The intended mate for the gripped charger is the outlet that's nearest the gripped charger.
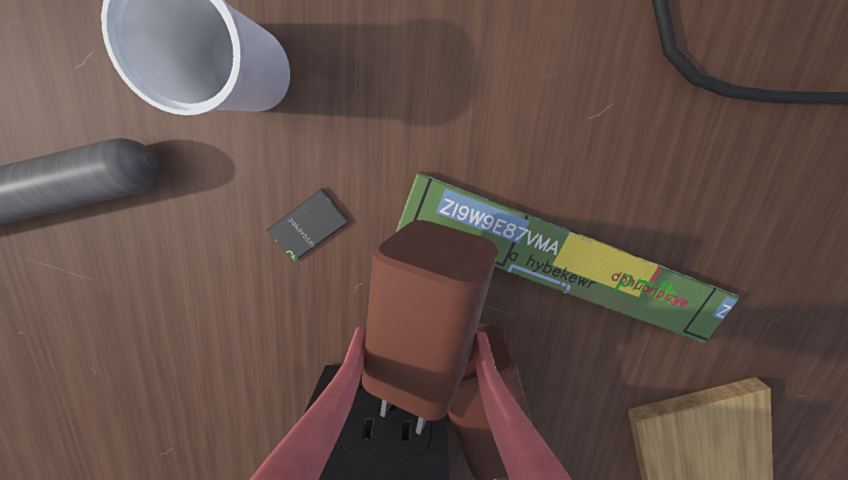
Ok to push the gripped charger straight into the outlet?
Not yet. Tilt the gripped charger's tail end 5 deg left and 8 deg farther from the camera, pivoting on its leading end. Roll it 21 deg counterclockwise, as seen from its tail end. Move the gripped charger 0.74 cm left and 0.11 cm farther from the camera. Then guide it straight in.
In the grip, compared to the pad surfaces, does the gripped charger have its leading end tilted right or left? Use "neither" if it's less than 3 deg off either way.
left
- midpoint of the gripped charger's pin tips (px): x=410, y=405
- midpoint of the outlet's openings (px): x=388, y=416
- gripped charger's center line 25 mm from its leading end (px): x=420, y=351
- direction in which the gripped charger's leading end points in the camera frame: [-0.15, 0.88, 0.45]
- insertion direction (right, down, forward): [-0.05, 0.94, 0.32]
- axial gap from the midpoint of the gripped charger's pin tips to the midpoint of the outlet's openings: 0.60 cm
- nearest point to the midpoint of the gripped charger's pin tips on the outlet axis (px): x=388, y=403
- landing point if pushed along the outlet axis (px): x=409, y=419
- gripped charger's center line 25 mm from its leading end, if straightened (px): x=413, y=343
